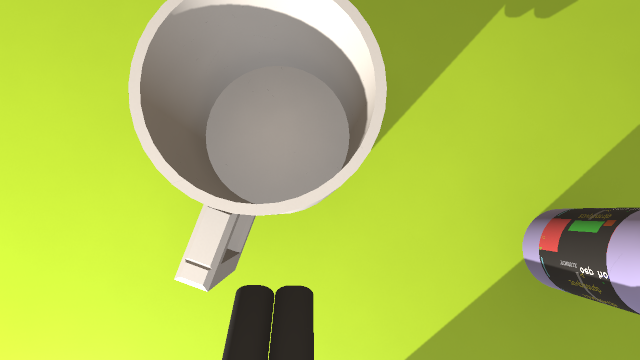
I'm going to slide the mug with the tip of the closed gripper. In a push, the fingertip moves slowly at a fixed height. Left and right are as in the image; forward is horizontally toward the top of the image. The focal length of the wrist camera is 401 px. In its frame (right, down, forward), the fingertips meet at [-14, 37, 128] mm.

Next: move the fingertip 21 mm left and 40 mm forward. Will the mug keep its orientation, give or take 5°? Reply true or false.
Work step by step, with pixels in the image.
The push goes from [274, 294] to [211, 168].
In the image, it goes mostly up.
The center of mass is at [267, 134]. Projected to the push's height, it's at [255, 110].
The push's line passes left of the center of mass.
Pushing up, left of the center of mass, turns it clockwise.
Answer: false
